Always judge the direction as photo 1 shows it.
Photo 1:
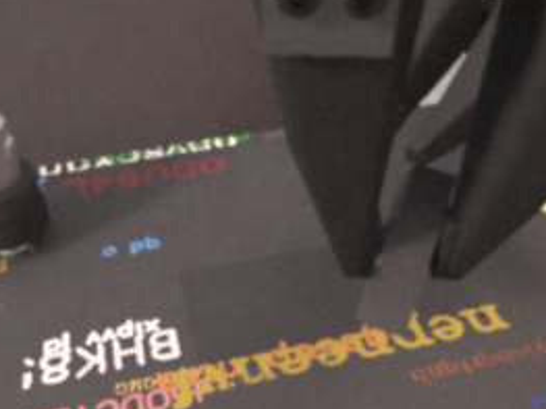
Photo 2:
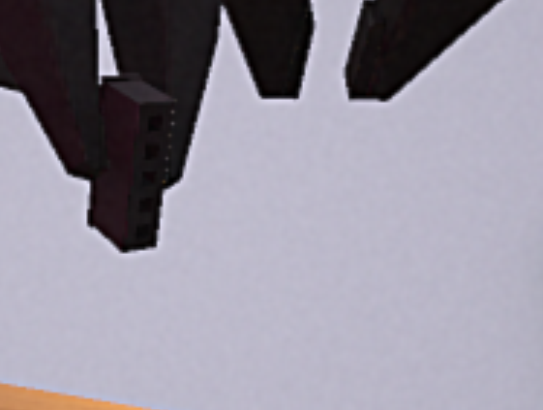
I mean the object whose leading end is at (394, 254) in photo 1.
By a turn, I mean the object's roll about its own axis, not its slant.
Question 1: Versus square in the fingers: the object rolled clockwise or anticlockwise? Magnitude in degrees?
clockwise, 16°
